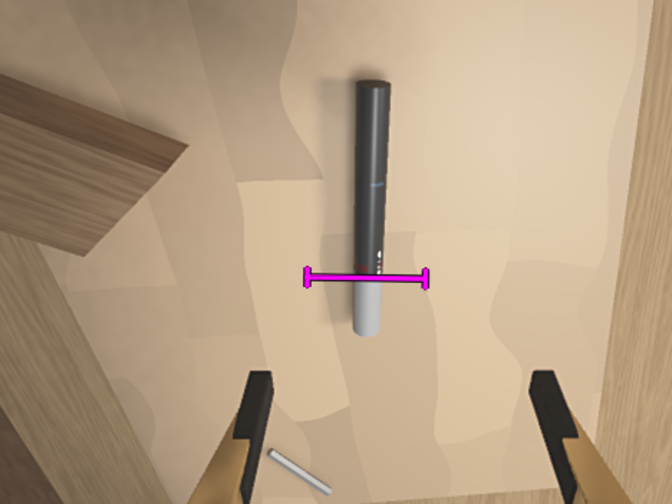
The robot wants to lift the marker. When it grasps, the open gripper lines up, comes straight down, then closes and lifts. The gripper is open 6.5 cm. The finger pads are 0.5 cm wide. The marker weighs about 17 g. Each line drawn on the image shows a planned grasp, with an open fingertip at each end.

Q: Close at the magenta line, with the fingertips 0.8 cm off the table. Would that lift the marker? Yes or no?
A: Yes
